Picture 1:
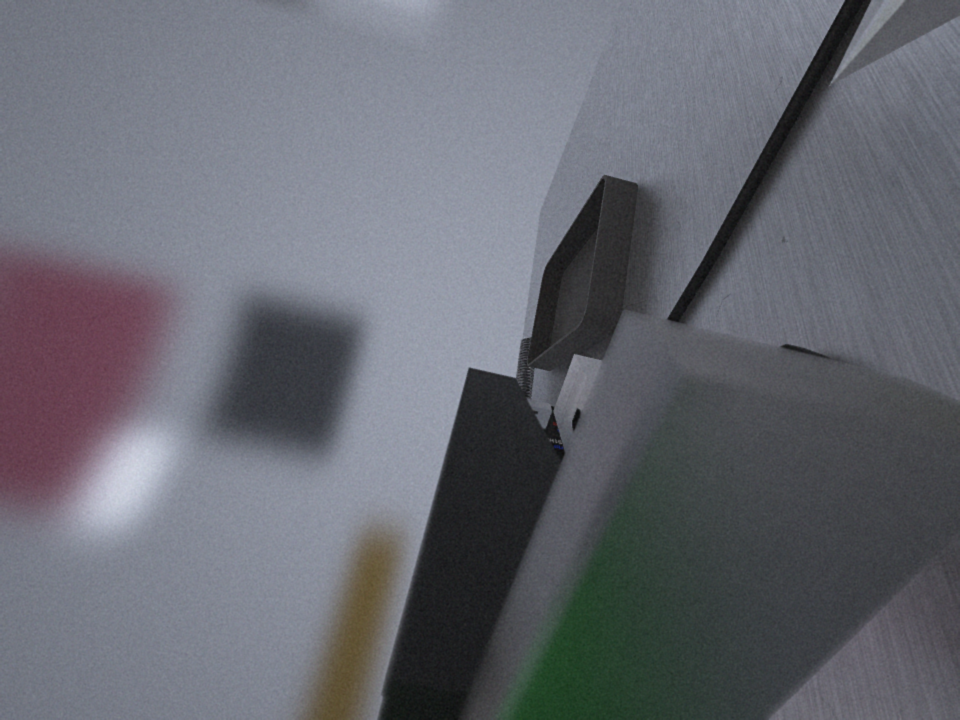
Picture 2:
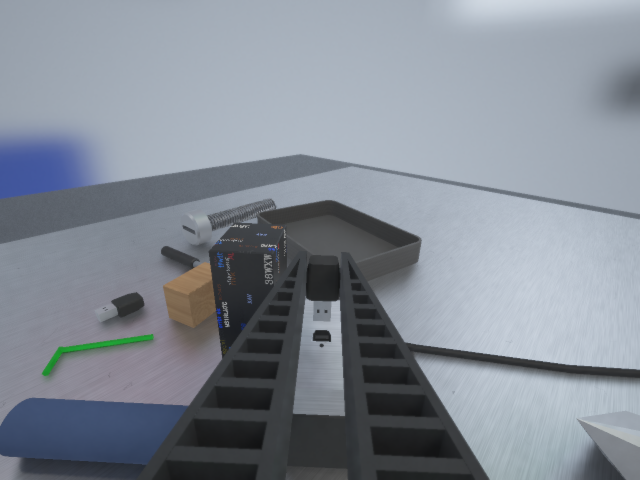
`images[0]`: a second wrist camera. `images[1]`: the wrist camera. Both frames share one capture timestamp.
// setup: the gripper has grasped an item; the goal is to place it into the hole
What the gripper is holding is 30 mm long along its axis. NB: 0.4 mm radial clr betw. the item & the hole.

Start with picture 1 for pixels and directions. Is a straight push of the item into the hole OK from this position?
Yes. It's lined up and straight, so push it straight in.
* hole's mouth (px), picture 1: (576, 420)
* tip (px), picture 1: (547, 414)
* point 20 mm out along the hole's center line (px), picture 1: (525, 409)
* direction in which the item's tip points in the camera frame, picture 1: [0.97, 0.22, 0.06]
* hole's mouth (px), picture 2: (321, 335)
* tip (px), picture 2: (322, 316)
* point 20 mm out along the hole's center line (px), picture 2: (323, 301)
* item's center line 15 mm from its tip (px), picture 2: (322, 289)
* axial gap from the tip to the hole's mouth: 11.2 mm
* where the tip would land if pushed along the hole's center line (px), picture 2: (321, 335)
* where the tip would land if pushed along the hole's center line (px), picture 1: (576, 420)
